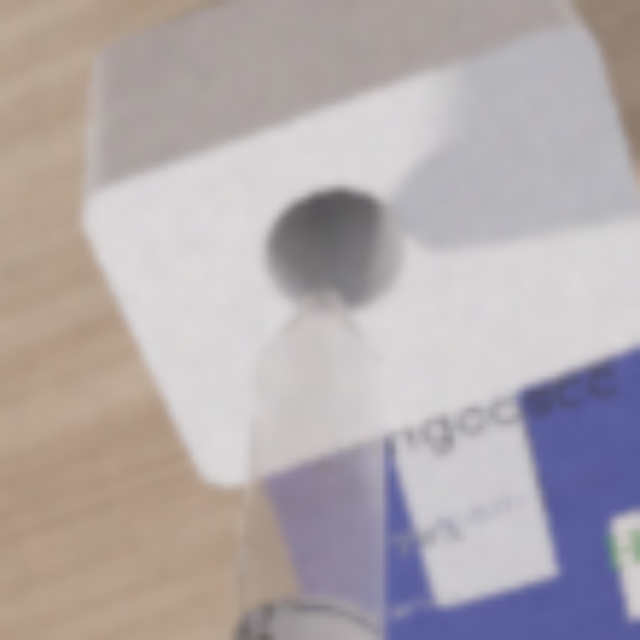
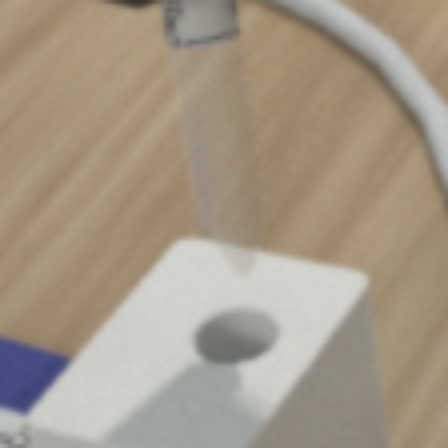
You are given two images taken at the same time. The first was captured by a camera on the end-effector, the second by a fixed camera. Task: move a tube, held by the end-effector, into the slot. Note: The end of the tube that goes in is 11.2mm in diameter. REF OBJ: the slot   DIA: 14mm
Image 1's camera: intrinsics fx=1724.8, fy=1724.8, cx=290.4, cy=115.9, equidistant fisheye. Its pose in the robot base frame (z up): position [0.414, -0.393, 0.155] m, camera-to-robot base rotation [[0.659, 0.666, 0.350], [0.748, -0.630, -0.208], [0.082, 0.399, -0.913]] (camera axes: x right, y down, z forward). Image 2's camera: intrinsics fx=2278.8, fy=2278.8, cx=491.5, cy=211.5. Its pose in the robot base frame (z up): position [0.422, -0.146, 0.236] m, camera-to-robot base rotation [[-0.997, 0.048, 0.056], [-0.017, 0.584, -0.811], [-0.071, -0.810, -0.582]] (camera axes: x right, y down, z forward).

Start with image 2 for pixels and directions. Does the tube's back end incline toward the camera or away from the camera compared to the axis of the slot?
Away
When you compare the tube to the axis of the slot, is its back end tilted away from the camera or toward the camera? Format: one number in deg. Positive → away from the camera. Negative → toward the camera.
12
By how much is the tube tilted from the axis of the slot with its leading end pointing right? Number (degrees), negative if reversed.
0
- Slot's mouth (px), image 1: [336, 253]
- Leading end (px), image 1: [322, 301]
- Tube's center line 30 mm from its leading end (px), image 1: [312, 545]
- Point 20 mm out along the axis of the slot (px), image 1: [360, 361]
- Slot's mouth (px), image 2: [235, 334]
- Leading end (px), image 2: [243, 272]
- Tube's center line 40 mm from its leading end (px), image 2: [203, 36]
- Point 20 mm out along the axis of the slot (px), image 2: [218, 235]
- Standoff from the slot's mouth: 12 mm
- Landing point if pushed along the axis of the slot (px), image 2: [253, 330]
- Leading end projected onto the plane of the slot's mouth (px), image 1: [310, 240]
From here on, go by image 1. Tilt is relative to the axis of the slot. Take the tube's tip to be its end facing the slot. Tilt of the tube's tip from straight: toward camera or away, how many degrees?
Toward, 8°
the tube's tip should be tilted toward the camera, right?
no
